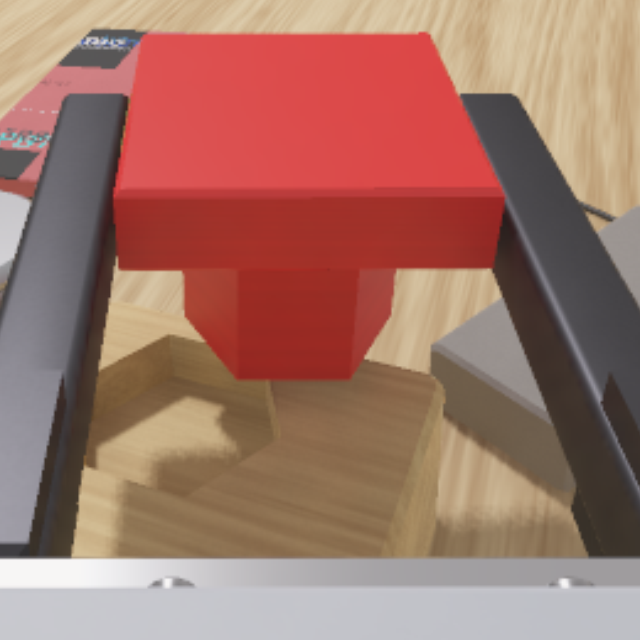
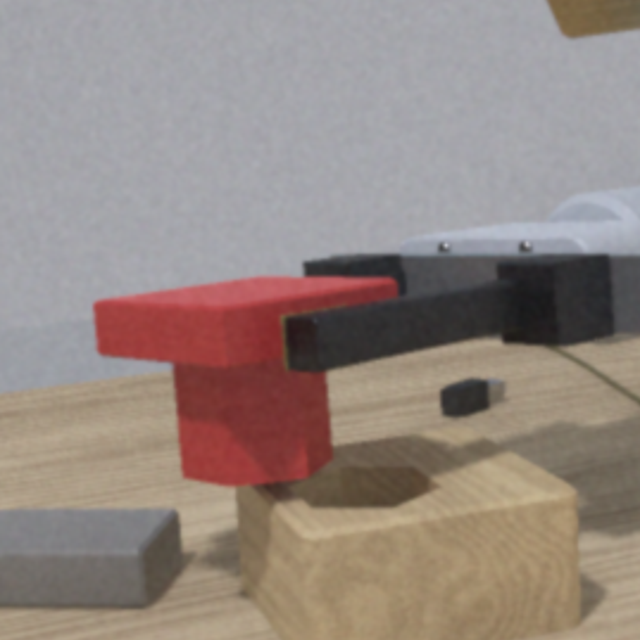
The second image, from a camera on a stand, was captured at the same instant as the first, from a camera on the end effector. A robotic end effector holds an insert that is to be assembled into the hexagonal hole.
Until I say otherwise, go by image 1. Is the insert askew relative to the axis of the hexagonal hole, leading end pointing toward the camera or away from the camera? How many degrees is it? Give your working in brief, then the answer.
Leading end at (287, 315)
30 mm back along its center line: (292, 188)
If it were straight, that would be at (282, 186)
The difference has a component of 2.6 px toward the camera
At about 2.95 px/mm, that's 2.6 / 2.95 = 0.9 mm
Its rear end leans asin(0.9 / 30) = 2° that way, so its leading end points away from the camera
Answer: Away, 2 deg
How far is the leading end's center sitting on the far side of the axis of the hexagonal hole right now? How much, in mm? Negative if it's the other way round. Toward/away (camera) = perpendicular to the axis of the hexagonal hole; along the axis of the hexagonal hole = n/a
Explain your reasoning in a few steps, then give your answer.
Image 1: leading end at (287, 315), hexagonal hole at (175, 407)
Image 2: leading end at (258, 468), hexagonal hole at (364, 487)
Let g be the gap along the axis, d the offset away from image 1's camera, and s the offset to the right in image 1
s ≈ 22.6 mm
In image 1 it looks 14.2 mm out along the axis: 0.72 g + 0.7 d - 0.06 s = 14.2
In image 2 it looks 6.5 mm out along the axis: 0.96 g - 0.21 d + 0.21 s = 6.5
Solving: g = 5.5 mm, d = 16.6 mm
Answer: +16.6
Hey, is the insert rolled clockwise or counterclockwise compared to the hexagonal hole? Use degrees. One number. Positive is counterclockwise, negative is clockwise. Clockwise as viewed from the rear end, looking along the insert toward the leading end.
+24
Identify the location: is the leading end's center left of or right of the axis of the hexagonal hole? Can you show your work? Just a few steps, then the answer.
Leading end at (287, 315), hexagonal hole at (175, 407)
Gap along the axis ≈ 5.5 mm
Pushed straight in, it lands at (288, 337)
Its miss has a component of 117.8 px right
Scale that way ≈ 5.21 px/mm
Offset = 117.8 / 5.21 = 22.6 mm
Answer: Right
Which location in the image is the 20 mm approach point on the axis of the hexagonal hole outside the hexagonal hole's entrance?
(165, 322)
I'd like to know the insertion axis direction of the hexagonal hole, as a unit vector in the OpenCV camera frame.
[0.07, 0.87, 0.49]
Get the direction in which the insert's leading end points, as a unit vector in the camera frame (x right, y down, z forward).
[0.01, 0.86, 0.51]
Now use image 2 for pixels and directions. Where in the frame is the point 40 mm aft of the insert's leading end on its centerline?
(246, 320)
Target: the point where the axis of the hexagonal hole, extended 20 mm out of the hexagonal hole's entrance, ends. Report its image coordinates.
(360, 413)
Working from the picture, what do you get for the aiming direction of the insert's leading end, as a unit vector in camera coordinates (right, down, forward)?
[0.08, 0.99, 0.08]
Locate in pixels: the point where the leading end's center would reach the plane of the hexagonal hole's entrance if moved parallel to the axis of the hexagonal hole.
(260, 488)
